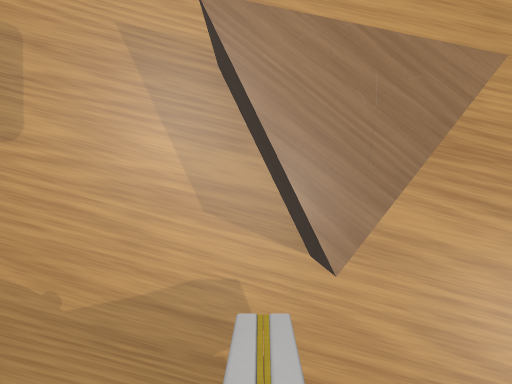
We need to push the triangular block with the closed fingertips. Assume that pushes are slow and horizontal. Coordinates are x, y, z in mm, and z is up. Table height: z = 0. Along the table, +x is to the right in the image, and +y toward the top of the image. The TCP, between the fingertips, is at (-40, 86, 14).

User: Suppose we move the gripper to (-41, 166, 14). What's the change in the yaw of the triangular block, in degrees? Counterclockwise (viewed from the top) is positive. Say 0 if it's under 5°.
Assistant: -18

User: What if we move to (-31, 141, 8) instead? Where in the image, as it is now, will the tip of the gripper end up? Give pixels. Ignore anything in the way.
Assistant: (291, 142)

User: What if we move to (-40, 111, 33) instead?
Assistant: (263, 249)
